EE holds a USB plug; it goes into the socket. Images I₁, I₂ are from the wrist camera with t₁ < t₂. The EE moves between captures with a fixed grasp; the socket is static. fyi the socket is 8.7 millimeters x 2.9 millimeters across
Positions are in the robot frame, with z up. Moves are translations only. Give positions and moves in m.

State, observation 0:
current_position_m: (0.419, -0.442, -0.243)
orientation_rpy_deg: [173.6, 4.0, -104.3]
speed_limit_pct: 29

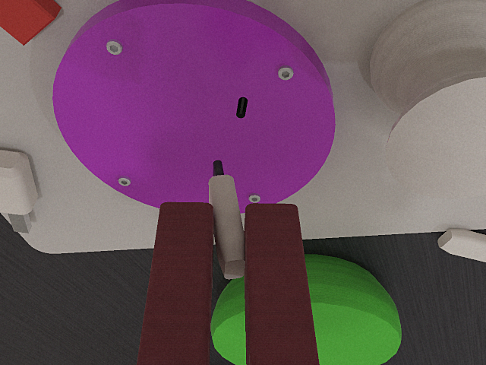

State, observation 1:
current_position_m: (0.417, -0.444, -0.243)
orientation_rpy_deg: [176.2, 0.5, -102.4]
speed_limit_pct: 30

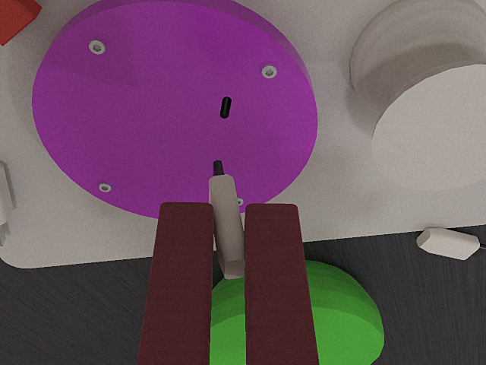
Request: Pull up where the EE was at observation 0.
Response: (0.419, -0.442, -0.243)

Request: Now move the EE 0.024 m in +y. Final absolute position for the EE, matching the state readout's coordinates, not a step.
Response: (0.417, -0.420, -0.243)

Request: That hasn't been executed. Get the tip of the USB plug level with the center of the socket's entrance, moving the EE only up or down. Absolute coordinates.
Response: (0.417, -0.444, -0.269)
